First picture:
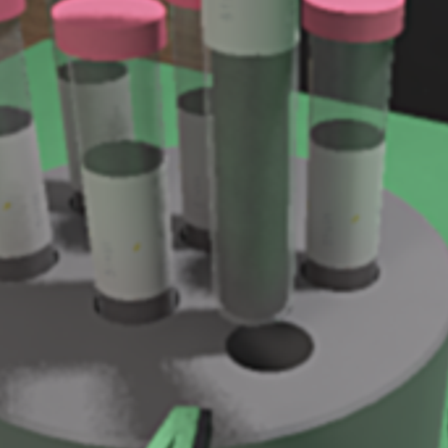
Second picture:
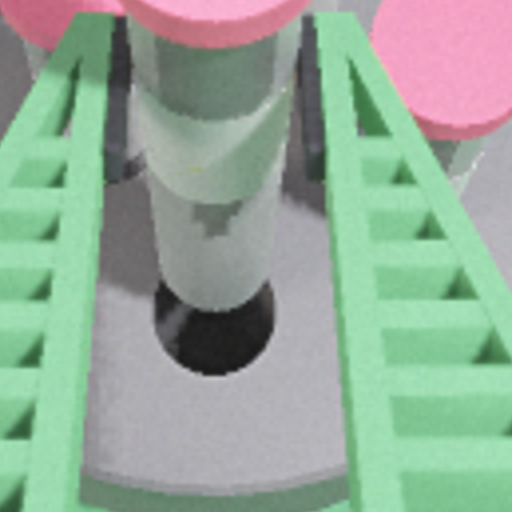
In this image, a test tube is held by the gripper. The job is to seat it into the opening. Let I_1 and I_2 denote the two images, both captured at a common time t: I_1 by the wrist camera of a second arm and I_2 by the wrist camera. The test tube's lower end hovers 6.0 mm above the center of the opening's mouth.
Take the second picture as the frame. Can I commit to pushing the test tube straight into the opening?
No. Shift the test tube 7.1 mm down in the image. Then slide it straight in.
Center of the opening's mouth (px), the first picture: (269, 345)
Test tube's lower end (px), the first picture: (254, 305)
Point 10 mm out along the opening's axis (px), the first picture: (269, 306)
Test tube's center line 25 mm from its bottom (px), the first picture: (252, 203)
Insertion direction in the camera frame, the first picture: [-0.05, 0.81, 0.59]
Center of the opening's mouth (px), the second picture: (214, 311)
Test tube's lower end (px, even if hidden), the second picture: (215, 255)
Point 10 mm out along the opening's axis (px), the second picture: (214, 296)
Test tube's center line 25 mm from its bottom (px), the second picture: (215, 210)
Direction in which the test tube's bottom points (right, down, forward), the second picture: [-0.02, 0.45, 0.89]
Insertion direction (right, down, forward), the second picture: [-0.02, 0.45, 0.89]
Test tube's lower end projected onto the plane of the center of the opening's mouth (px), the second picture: (215, 264)
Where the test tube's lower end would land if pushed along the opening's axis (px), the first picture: (254, 328)
